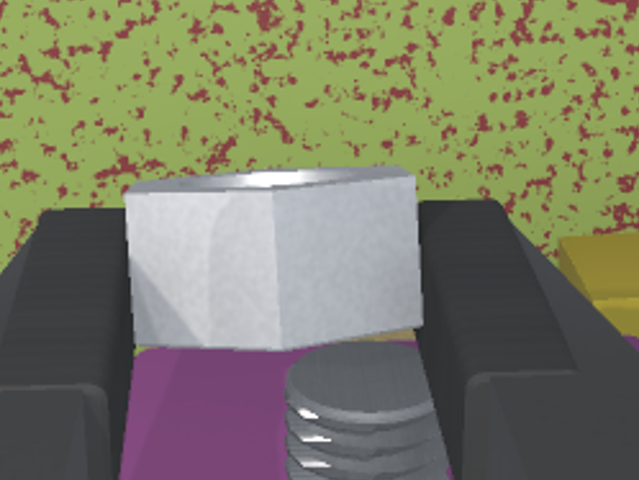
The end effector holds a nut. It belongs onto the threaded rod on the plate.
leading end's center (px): [277, 323]
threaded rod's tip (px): [368, 374]
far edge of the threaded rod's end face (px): [366, 340]
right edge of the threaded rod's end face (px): [445, 374]
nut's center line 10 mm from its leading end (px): [271, 217]
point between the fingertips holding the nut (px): [273, 263]
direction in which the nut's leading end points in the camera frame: [0.06, 0.99, 0.09]
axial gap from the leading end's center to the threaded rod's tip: 4 mm
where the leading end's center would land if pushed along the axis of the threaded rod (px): [278, 362]
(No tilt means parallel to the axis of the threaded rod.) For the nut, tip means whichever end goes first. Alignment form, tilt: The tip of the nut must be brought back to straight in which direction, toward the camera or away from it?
The tip must be brought back 16° away from the camera.
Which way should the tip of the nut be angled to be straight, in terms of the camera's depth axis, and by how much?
Away from the camera, 16°
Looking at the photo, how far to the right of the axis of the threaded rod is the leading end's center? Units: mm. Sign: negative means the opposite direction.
-8
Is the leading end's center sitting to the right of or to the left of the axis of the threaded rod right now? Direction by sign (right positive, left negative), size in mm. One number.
-8
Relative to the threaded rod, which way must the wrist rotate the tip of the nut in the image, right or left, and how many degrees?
Left, 3 degrees
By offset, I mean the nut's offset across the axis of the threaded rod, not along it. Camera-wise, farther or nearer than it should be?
Farther
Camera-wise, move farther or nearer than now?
Nearer
